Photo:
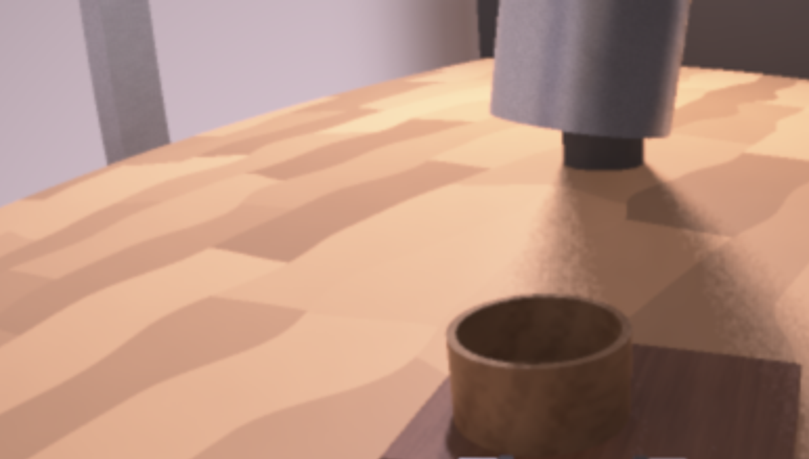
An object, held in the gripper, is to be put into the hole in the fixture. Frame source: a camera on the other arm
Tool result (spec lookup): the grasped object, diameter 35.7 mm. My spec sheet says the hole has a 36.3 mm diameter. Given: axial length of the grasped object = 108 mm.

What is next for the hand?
Swing the object's tail end 8 degrees left and 3 degrees towards the camera, pivoting on its lower end. Shift the object 10 mm left and 1 mm away from the camera. Then guide it straight in.
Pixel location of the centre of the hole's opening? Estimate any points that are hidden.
[538, 327]
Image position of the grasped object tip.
[580, 121]
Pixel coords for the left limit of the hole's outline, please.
[455, 330]
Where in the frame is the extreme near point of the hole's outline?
[537, 364]
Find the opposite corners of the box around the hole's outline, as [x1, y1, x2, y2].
[455, 296, 622, 364]
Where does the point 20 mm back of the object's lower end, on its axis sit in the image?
[592, 22]
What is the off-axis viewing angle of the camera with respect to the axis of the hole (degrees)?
66 degrees
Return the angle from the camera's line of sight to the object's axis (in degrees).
83 degrees
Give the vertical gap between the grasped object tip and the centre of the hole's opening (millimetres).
45 mm
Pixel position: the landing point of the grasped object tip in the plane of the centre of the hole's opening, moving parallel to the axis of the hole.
[583, 328]
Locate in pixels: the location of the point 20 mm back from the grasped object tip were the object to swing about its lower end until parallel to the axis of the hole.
[577, 22]
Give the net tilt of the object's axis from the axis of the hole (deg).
9 degrees
